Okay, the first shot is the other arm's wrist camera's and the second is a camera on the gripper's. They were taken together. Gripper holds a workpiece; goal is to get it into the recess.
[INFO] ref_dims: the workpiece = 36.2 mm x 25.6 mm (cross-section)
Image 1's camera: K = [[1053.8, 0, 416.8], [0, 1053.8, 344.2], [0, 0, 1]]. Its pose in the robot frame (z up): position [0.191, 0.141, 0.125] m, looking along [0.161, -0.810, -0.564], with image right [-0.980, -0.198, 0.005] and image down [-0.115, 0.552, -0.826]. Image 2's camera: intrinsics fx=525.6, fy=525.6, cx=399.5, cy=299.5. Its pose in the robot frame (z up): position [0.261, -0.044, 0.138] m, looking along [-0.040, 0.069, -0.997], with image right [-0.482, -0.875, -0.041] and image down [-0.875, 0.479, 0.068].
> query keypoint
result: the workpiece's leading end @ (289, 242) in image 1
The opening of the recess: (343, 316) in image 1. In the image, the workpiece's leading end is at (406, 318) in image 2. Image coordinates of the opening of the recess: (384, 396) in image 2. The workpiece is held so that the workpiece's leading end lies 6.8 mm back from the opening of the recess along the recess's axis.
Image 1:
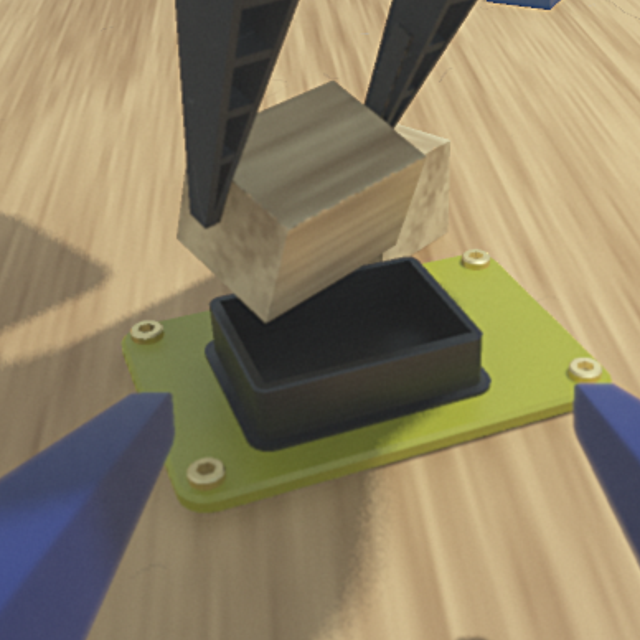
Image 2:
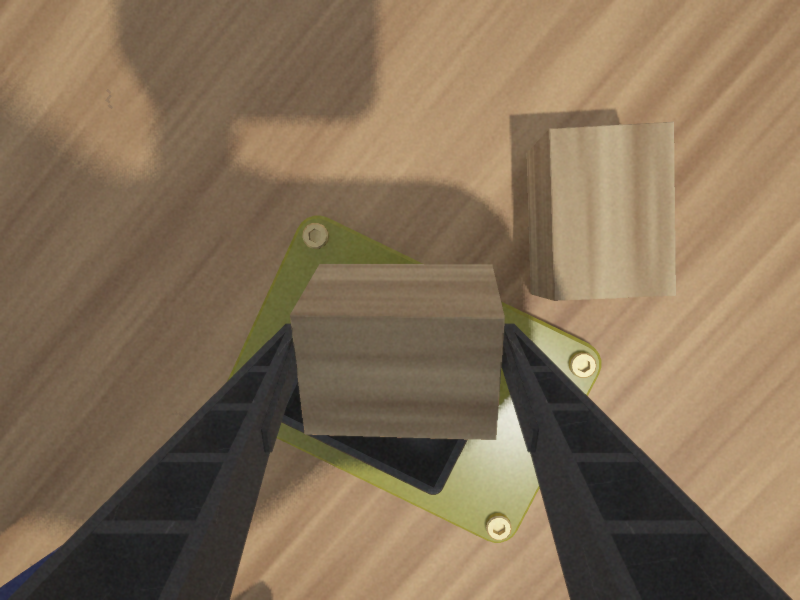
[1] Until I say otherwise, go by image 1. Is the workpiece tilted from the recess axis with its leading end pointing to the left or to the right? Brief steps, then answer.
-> Leading end at (289, 242)
20 mm back along its center line: (308, 167)
If it were straight, that would be at (283, 149)
The difference has a component of 24.1 px to the right
At about 5.39 px/mm, that's 24.1 / 5.39 = 4.5 mm
Its back end leans asin(4.5 / 20) = 13° that way, so its leading end points to the left
So: left
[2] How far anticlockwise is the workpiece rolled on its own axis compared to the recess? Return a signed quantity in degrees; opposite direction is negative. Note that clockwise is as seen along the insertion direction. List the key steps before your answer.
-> Across its leading end, its midline runs from (246, 204) to (334, 282)
Matched to the recess, that would run from (271, 197) to (309, 290)
So it's rolled about 26° anticlockwise
So: 26
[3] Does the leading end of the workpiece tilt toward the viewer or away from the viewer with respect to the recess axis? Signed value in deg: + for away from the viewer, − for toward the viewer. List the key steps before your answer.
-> If it were straight, the workpiece would be seen about 61° from end-on
It's seen about 45° from end-on
Its back end leans 61 - 45 = 16° toward the viewer, so its leading end points away from the viewer
So: 16
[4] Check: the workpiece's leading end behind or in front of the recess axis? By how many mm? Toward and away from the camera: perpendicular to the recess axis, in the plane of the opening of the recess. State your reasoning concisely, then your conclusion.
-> Image 1: leading end at (289, 242), recess at (343, 316)
Image 2: leading end at (406, 318), recess at (384, 396)
Let g be the gap along the axis, d the offset away from image 1's camera, and s the offset to the right in image 1
s ≈ -9.5 mm
In image 1 it looks 15.0 mm out along the axis: 0.84 g + 0.54 d + 0.02 s = 15.0
In image 2 it looks -17.6 mm out along the axis: 0.26 g - 0.85 d + 0.45 s = -17.6
Solving: g = 6.7 mm, d = 17.7 mm
So: behind, 17.7 mm
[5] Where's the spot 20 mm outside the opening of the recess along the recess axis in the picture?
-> (339, 222)
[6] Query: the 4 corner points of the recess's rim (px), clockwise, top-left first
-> (219, 301), (408, 259), (472, 332), (264, 383)
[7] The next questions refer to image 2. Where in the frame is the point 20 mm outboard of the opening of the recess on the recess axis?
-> (377, 421)
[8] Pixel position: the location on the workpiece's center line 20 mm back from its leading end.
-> (399, 367)
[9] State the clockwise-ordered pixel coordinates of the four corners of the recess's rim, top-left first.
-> (334, 303), (489, 378), (433, 487), (282, 414)
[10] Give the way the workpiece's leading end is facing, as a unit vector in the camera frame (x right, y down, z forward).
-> [0.07, -0.42, 0.90]
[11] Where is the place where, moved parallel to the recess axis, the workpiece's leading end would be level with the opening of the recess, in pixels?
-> (406, 315)
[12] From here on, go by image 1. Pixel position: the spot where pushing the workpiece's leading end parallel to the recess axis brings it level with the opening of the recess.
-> (291, 272)
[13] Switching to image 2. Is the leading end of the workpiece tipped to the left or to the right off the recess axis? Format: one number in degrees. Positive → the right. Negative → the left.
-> 2
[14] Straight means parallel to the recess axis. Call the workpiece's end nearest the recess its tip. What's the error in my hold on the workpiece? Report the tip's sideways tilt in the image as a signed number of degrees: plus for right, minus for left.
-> 2°
